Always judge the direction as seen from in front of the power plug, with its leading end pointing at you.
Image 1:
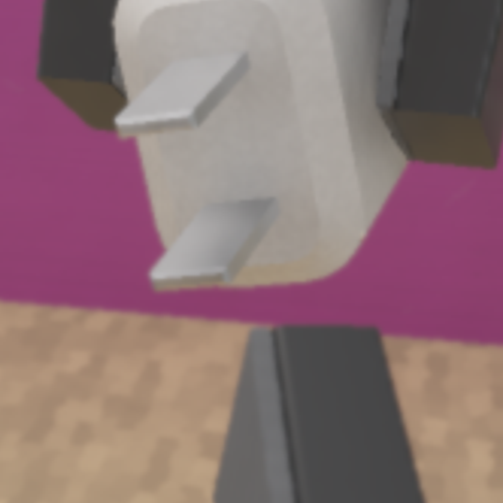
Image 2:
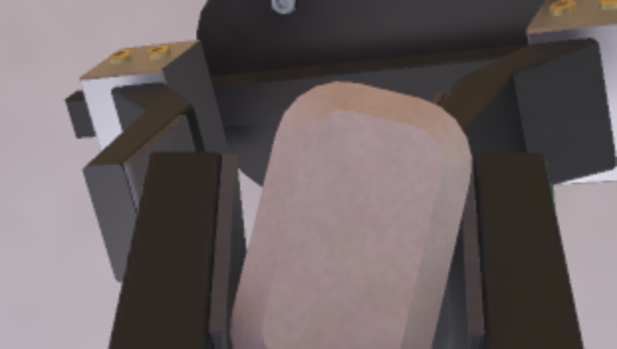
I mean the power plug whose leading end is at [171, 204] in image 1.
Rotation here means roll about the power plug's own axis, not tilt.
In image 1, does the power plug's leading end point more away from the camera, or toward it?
Toward

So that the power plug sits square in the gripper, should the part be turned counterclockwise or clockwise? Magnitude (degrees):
Clockwise, 13°

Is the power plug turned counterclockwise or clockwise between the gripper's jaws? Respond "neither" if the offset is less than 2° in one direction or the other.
Counterclockwise
